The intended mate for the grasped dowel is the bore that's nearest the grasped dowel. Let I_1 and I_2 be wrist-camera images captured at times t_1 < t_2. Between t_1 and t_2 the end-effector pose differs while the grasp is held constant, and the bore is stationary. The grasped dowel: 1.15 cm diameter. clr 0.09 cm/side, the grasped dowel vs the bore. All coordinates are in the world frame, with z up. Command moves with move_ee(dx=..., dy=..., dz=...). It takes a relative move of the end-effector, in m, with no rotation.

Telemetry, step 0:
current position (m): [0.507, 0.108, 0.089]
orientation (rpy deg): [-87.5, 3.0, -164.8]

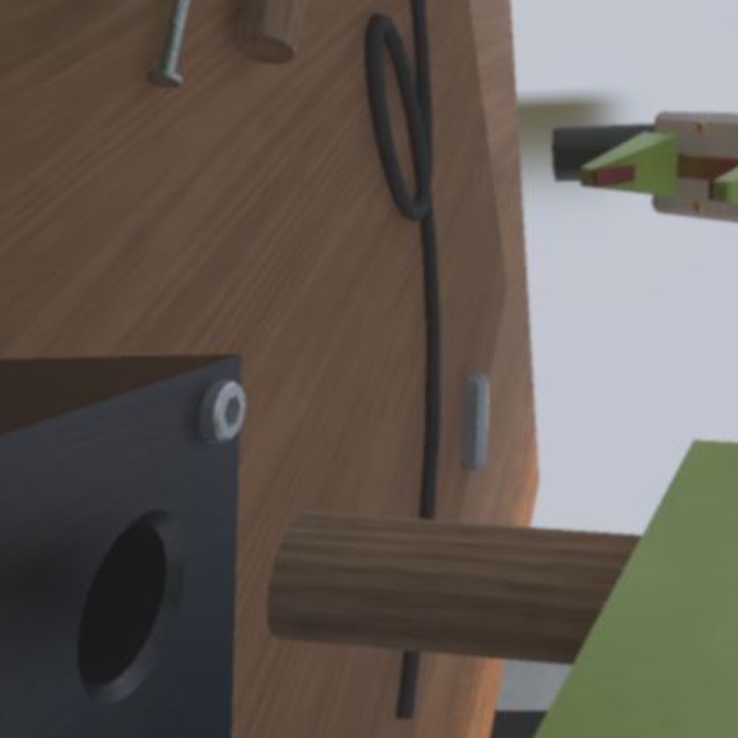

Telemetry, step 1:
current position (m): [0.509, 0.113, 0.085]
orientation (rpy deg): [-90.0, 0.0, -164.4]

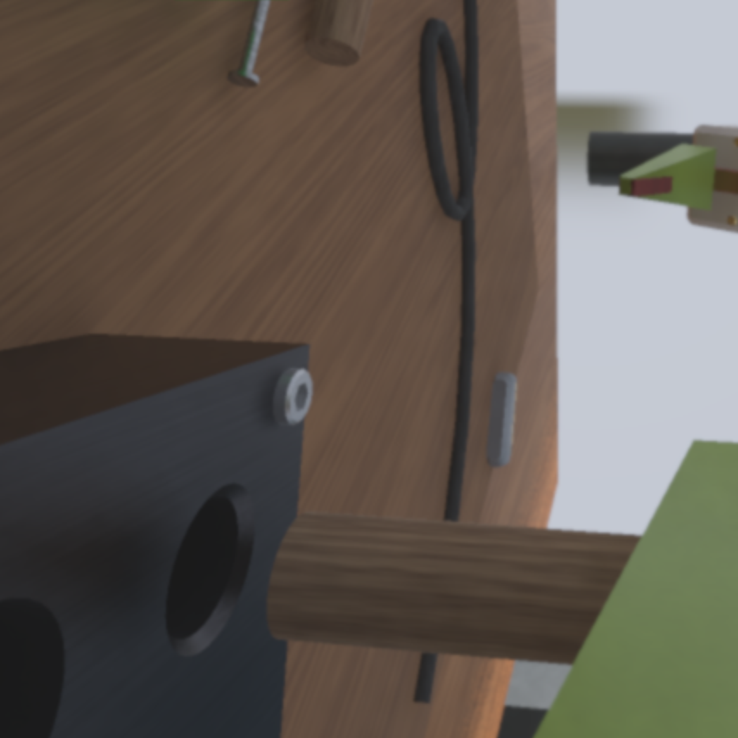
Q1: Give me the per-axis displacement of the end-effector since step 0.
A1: [0.002, 0.005, -0.004]
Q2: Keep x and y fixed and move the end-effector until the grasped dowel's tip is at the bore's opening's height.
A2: move_ee(dx=0.000, dy=0.000, dz=-0.009)
